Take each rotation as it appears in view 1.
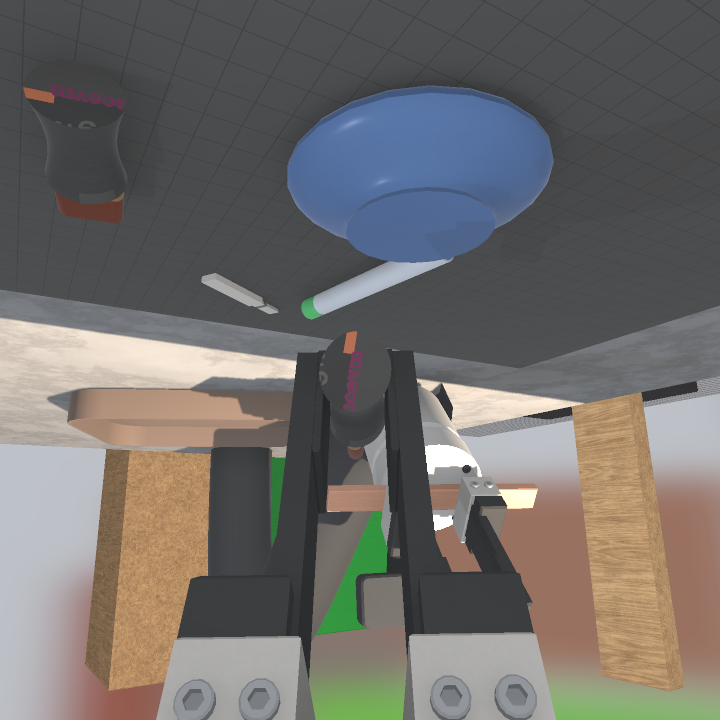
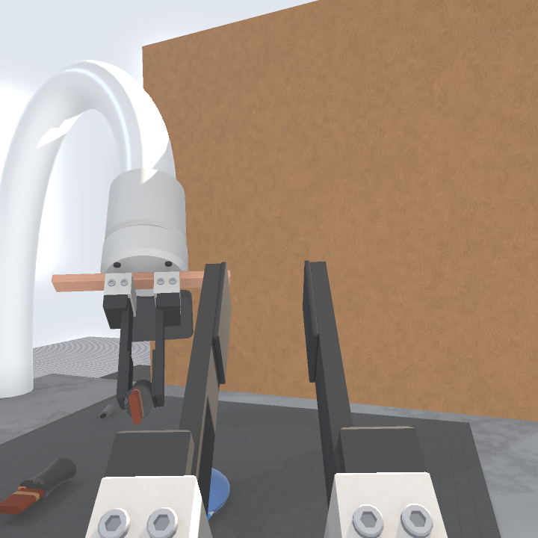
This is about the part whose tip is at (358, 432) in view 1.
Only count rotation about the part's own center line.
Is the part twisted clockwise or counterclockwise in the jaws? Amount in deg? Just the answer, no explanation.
clockwise, 9°
